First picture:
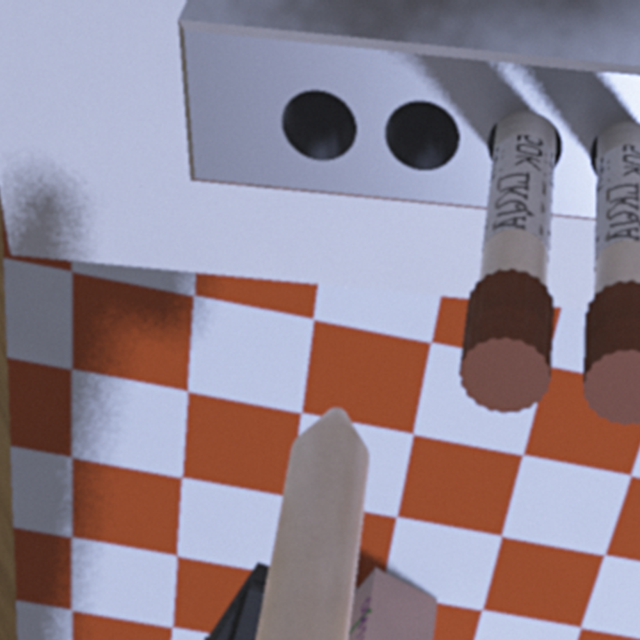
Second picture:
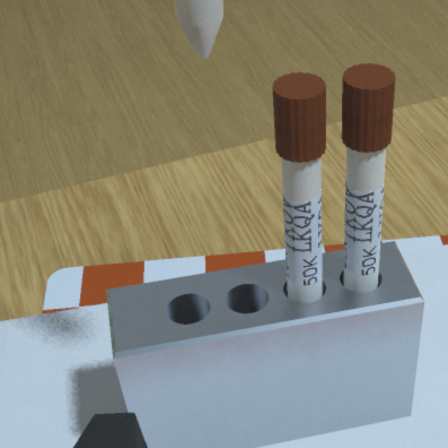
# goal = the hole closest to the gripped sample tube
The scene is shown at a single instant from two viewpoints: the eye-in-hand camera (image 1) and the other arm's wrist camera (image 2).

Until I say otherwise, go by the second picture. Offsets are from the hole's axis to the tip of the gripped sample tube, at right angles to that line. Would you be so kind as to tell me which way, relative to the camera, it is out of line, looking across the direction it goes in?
Toward the camera
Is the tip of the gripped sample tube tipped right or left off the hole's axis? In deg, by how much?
Left, 2 deg
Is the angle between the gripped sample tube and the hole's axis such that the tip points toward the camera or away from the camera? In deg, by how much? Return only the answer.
Toward, 2 deg
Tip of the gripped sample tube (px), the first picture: (336, 415)
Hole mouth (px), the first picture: (422, 136)
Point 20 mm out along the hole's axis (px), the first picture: (409, 208)
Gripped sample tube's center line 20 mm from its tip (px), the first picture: (319, 527)
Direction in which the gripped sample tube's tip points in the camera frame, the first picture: [0.00, -0.69, 0.72]
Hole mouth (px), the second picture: (247, 298)
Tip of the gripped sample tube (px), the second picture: (203, 56)
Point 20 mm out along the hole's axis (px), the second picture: (241, 235)
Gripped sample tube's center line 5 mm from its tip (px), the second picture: (201, 30)
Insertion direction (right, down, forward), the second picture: [0.01, 0.69, 0.72]
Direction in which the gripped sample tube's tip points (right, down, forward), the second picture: [-0.02, 0.72, 0.70]
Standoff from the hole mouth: 65.2 mm
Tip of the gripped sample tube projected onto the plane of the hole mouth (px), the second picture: (232, 303)
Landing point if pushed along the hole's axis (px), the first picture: (394, 139)
